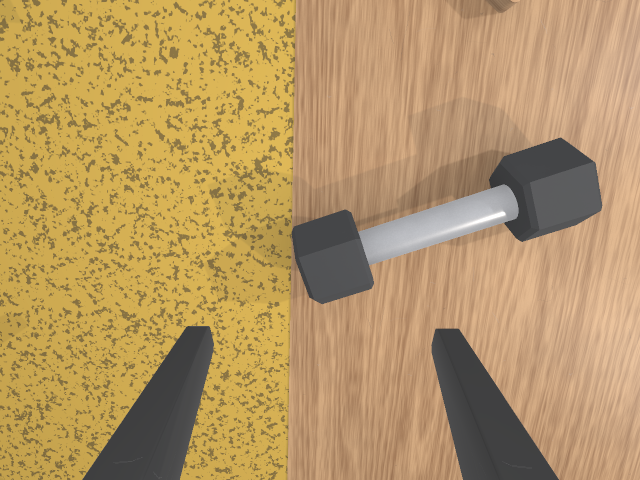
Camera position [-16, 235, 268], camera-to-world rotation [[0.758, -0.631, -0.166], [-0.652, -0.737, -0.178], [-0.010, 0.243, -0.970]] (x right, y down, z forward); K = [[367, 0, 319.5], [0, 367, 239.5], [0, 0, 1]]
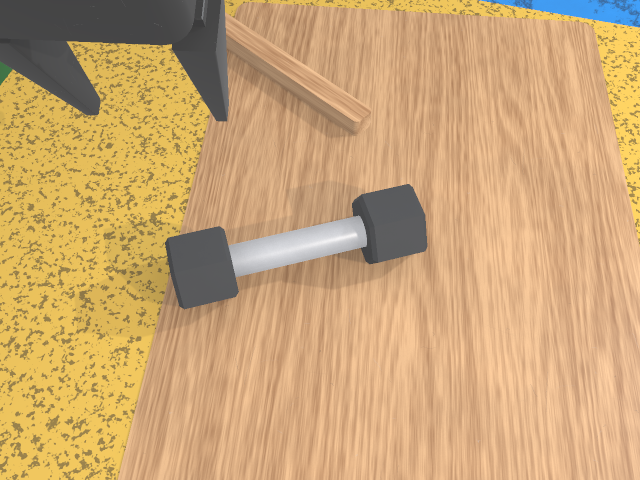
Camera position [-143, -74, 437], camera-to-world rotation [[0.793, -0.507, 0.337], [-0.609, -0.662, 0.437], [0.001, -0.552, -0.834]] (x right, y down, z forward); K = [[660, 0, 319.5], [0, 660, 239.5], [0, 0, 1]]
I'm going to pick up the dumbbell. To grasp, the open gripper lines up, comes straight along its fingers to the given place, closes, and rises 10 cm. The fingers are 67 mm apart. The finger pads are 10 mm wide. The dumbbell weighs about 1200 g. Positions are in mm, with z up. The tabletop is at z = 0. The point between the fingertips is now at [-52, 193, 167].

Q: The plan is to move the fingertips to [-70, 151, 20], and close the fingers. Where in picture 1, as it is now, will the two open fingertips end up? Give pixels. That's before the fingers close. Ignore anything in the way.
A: [295, 289] and [388, 290]

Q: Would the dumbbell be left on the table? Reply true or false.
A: true

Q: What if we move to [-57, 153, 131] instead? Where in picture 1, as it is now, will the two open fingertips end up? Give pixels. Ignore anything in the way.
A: [296, 365] and [456, 367]

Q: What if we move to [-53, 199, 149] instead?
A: [214, 298] and [407, 300]
